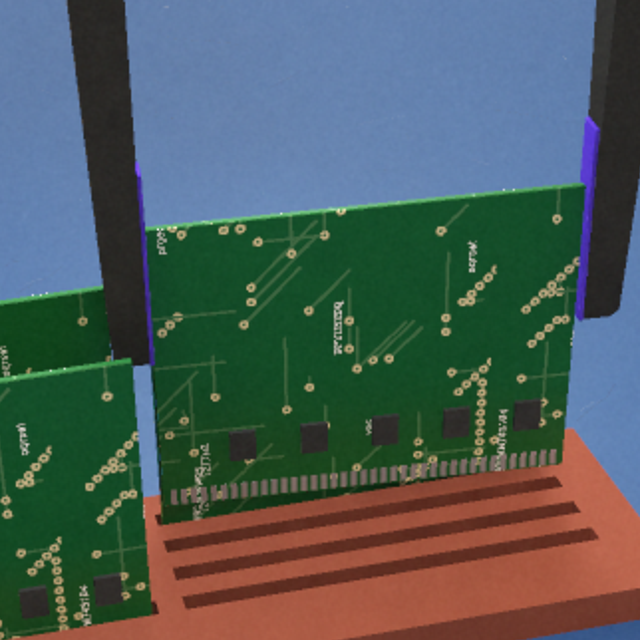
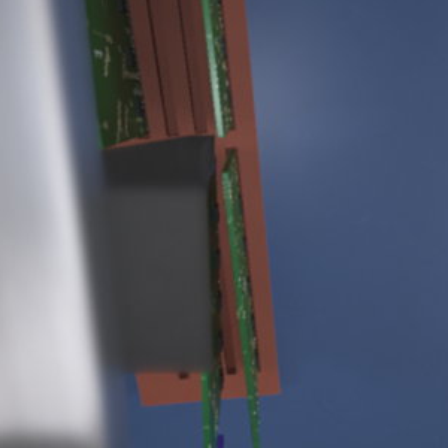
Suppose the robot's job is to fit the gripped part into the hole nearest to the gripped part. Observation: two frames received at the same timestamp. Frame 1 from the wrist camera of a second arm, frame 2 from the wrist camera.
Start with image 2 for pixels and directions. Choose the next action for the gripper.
Roll the gripped part 5 deg anticlockwise, as seen from its tail end. Then slide it straight in.

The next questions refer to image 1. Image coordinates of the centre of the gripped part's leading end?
(362, 483)

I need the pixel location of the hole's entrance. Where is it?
(364, 513)

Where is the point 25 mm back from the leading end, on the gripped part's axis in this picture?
(363, 377)

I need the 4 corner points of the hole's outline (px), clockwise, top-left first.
(163, 540), (555, 475), (563, 486), (167, 552)

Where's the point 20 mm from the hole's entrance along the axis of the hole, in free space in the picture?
(365, 431)

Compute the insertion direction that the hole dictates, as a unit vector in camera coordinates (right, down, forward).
[0.07, 0.83, 0.55]

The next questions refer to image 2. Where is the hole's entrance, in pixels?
(218, 271)

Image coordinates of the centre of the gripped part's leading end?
(217, 276)

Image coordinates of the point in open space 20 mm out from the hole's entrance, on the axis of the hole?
(215, 290)

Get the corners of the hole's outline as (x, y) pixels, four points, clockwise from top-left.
(197, 150), (209, 149), (236, 374), (226, 375)

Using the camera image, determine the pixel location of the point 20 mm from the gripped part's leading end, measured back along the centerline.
(213, 296)

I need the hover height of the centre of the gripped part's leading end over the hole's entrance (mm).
7

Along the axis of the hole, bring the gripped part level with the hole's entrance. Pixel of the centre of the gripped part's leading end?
(218, 270)

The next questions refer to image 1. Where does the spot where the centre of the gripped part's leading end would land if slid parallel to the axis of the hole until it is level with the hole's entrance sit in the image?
(362, 514)
